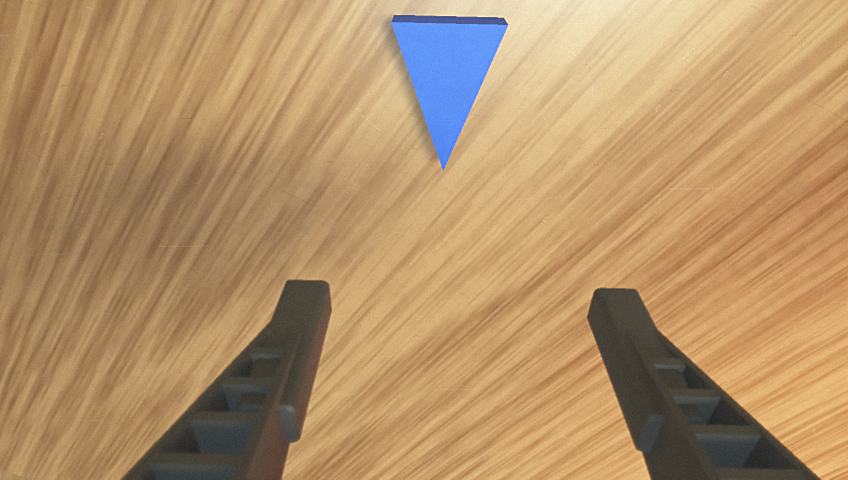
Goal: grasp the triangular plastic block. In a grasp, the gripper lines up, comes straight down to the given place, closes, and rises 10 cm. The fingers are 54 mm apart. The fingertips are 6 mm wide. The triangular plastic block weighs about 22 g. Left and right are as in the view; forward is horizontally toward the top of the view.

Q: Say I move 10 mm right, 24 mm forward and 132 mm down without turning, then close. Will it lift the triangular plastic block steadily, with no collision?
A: No.

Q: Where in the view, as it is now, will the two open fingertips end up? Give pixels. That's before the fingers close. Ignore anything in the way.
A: (404, 37) and (539, 40)

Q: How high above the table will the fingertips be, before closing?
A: 20 mm

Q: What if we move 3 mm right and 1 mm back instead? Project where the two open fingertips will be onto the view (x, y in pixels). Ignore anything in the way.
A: (345, 298) and (602, 305)

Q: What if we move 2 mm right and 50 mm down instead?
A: (366, 186) and (551, 191)

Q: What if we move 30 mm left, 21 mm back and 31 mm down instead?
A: (250, 283) and (441, 288)
